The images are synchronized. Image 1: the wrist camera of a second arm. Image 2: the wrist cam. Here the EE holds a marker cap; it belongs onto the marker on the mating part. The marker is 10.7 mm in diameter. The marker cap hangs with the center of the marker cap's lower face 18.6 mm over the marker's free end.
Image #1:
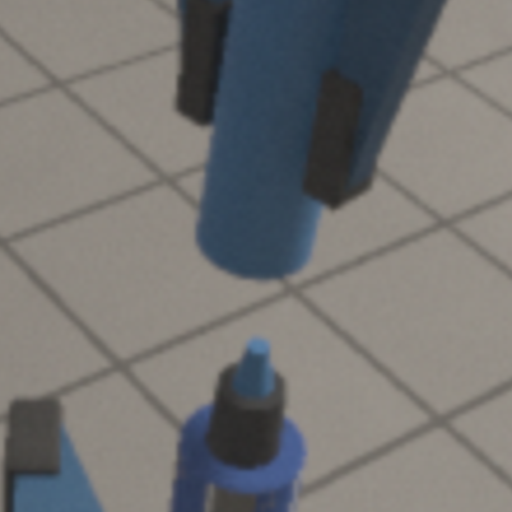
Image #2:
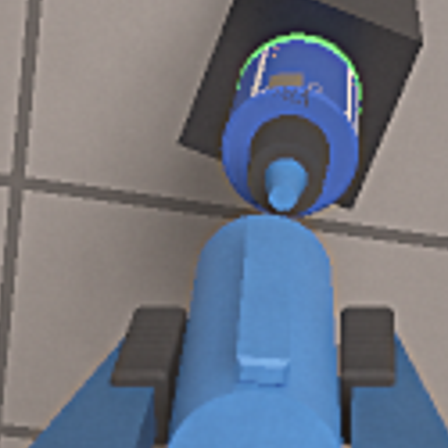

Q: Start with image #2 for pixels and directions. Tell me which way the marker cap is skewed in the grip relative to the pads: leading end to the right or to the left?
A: left
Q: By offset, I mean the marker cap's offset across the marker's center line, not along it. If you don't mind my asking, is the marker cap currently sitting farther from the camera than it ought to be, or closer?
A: farther
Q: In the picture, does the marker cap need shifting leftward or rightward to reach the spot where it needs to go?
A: It needs shifting rightward.
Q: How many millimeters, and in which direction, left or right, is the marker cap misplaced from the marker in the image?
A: 0.7 mm, left
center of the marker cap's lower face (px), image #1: [253, 242]
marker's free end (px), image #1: [258, 345]
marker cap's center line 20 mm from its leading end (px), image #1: [278, 114]
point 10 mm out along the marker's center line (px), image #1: [268, 288]
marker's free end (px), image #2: [282, 197]
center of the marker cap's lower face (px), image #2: [263, 277]
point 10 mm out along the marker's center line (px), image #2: [278, 225]
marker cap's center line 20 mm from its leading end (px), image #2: [260, 351]
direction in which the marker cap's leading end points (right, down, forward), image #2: [-0.05, -0.28, 0.96]
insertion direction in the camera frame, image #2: [-0.01, -0.28, 0.96]
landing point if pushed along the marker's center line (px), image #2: [273, 222]
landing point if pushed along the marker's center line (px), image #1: [236, 350]
